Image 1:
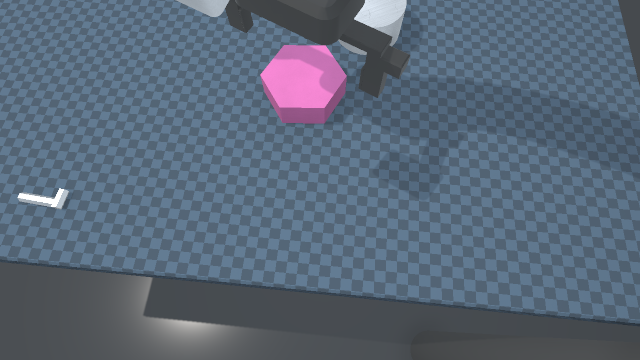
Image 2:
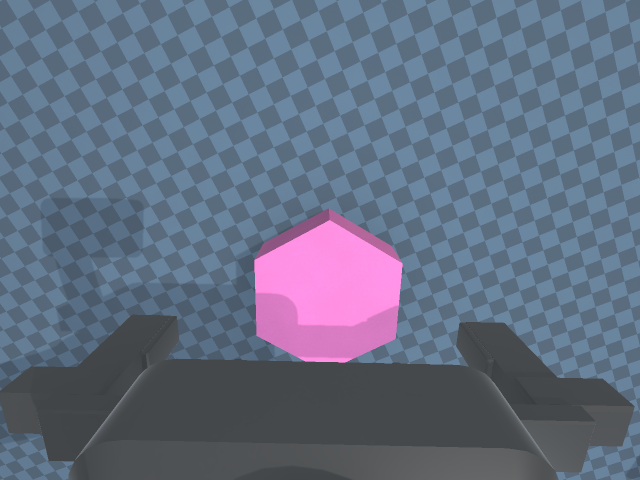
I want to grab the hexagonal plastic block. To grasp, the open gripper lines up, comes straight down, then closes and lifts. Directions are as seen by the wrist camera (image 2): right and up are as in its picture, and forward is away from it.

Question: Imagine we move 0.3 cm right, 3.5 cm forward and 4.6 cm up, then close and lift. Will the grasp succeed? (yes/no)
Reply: no
